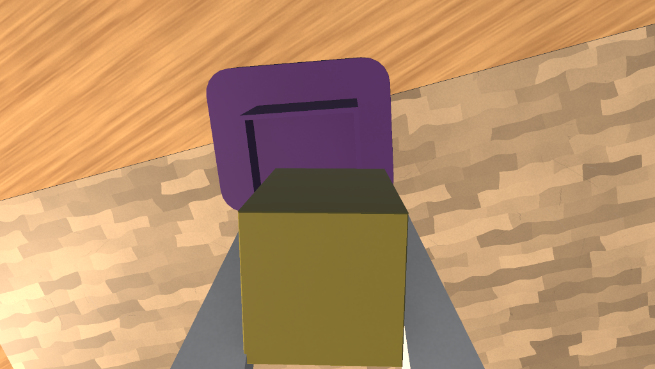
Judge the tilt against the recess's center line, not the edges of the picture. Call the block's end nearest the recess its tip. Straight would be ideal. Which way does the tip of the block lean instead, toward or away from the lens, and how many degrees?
Away from the lens, 5°
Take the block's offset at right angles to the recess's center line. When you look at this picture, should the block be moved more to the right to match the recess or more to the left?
left
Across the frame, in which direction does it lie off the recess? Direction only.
right
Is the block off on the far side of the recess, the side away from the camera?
Yes
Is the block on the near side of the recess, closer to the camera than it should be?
No
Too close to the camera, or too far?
Too far.
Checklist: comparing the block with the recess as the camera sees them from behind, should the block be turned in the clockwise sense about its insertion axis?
No
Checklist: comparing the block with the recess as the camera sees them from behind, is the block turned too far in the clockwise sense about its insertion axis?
Yes
